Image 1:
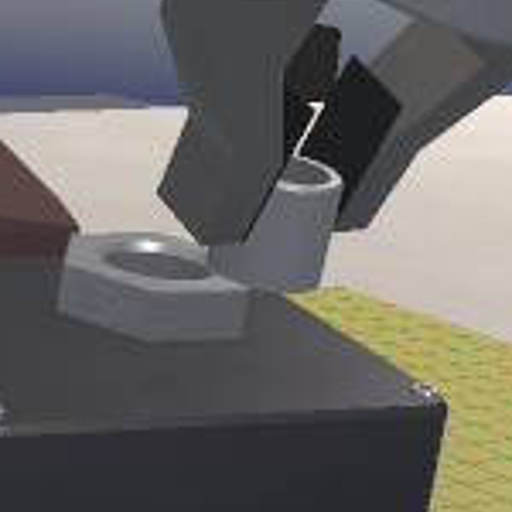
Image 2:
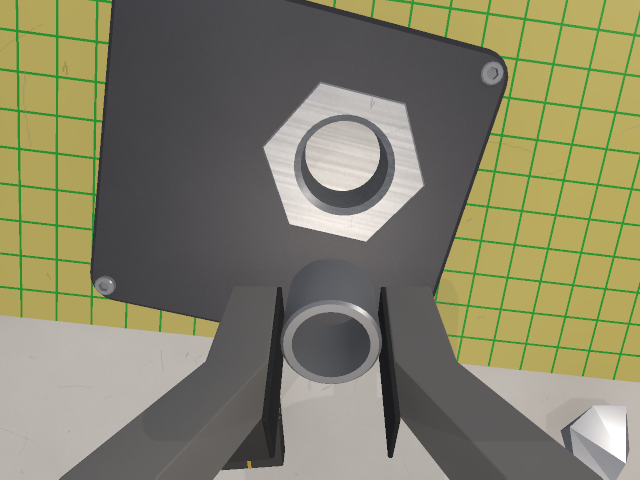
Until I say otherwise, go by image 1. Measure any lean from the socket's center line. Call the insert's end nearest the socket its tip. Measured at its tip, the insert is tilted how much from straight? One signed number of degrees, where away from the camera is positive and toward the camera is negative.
+3°
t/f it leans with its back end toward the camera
true
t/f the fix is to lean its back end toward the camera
false
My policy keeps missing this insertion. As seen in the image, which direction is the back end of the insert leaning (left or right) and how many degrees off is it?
Right, 3 degrees
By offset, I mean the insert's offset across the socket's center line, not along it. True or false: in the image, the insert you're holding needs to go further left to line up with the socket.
True
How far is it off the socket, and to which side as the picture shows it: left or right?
20 mm to the right
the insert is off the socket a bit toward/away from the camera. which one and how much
toward, 24 mm
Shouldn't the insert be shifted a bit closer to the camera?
No
